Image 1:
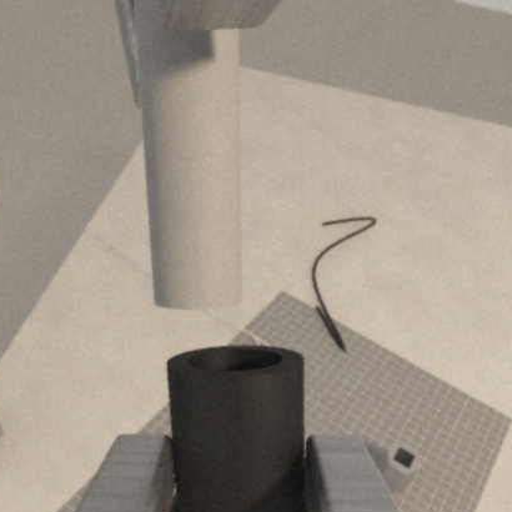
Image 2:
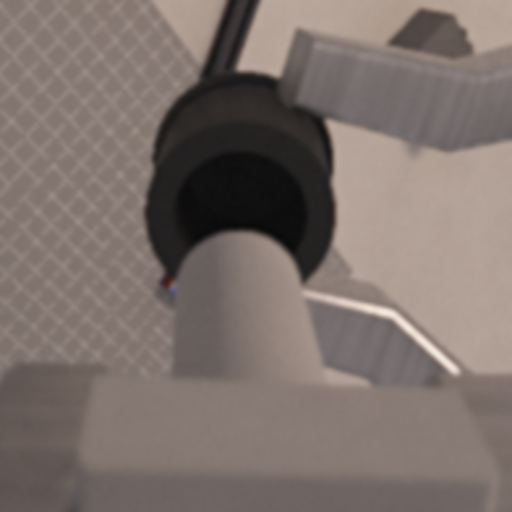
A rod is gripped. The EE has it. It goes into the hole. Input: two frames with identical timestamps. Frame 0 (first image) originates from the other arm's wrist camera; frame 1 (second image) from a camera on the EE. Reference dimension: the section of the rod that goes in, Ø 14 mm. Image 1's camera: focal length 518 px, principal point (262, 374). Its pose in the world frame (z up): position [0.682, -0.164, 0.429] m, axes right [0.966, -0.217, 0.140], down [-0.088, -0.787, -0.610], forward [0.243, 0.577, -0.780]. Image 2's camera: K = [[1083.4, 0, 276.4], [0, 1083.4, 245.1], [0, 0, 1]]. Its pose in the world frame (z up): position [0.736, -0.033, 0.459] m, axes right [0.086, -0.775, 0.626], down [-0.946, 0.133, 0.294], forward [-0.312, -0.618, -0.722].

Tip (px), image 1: (198, 301)
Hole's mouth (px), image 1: (235, 359)
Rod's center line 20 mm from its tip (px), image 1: (193, 167)
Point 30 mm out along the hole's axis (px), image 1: (228, 169)
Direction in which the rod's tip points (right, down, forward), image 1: [0.00, 0.95, 0.31]
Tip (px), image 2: (238, 291)
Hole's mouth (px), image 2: (240, 216)
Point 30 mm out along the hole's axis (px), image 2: (236, 309)
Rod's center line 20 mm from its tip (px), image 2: (246, 365)
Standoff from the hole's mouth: 0.0101 m
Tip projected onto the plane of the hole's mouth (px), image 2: (239, 261)
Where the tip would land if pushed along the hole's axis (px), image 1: (202, 362)
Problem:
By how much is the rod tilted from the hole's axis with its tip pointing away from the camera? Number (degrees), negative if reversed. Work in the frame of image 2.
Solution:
0
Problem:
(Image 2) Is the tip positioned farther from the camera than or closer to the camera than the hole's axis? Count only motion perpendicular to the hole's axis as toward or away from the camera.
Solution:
Farther
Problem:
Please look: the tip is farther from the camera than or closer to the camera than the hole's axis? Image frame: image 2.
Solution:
Farther
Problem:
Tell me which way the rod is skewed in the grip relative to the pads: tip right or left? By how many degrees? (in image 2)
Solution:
5° left
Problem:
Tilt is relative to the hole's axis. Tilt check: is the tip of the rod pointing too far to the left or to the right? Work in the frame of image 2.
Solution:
left
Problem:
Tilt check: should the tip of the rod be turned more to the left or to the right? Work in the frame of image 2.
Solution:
right
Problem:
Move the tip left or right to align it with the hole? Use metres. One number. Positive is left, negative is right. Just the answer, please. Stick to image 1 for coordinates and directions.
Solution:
-0.0056
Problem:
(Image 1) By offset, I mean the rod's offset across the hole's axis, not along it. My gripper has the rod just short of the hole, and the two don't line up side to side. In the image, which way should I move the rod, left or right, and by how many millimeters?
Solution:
Right, 5.6 mm
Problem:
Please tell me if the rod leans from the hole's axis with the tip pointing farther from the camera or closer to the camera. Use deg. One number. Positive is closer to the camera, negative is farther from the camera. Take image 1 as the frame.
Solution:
-3
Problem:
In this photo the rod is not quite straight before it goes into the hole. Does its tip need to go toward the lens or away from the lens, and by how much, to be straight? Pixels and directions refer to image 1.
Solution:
Toward the lens, 3°
